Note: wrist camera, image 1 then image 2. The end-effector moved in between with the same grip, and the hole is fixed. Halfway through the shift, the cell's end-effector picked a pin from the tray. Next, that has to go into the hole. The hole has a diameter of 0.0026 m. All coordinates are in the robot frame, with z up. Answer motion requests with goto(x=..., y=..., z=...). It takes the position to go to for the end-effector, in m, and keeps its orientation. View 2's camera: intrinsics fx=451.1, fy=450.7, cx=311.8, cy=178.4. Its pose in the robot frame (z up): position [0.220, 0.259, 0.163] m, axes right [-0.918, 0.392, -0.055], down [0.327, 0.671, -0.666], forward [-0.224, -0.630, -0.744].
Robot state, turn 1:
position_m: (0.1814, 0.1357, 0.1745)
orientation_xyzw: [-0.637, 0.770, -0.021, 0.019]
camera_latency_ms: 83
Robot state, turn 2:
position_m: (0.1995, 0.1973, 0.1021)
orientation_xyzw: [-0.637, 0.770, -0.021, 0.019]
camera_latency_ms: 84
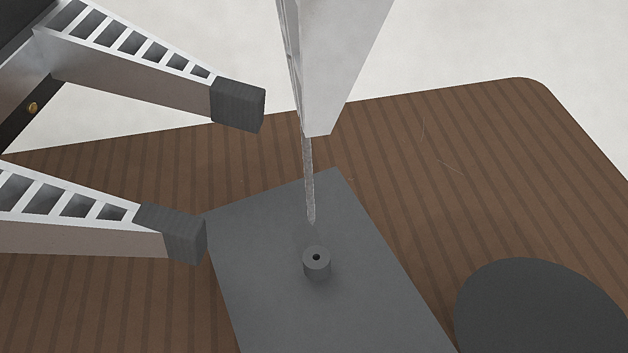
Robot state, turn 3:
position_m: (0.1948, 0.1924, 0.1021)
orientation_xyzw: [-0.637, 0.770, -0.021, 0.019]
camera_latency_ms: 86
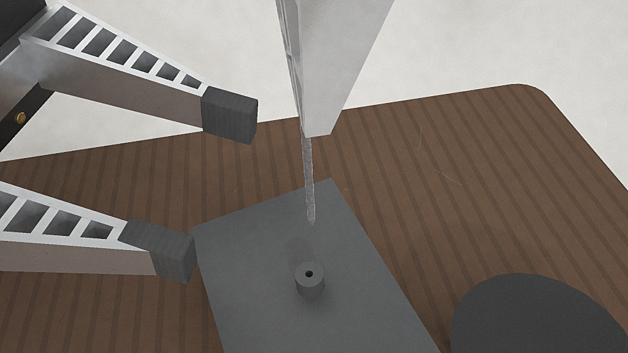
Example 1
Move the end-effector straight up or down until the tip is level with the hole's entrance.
goto(x=0.1948, y=0.1924, z=0.0726)
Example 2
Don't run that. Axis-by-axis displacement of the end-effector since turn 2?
(-0.0047, -0.0049, 0.0000)
